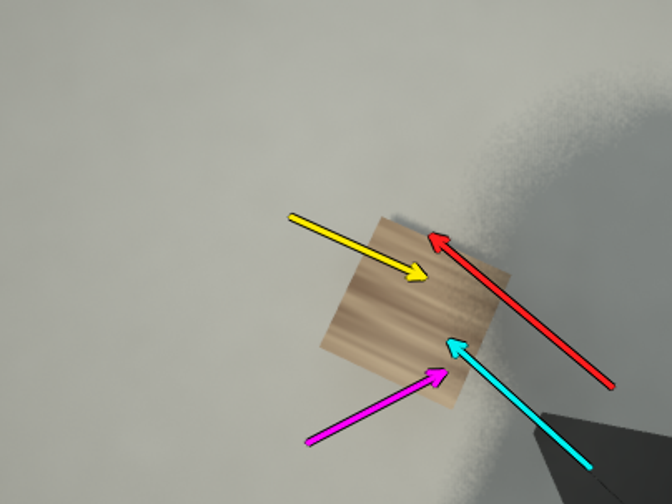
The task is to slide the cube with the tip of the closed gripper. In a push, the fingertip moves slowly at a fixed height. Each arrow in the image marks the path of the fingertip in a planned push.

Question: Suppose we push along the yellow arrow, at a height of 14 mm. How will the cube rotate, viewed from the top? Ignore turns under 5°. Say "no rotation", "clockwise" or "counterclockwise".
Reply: clockwise
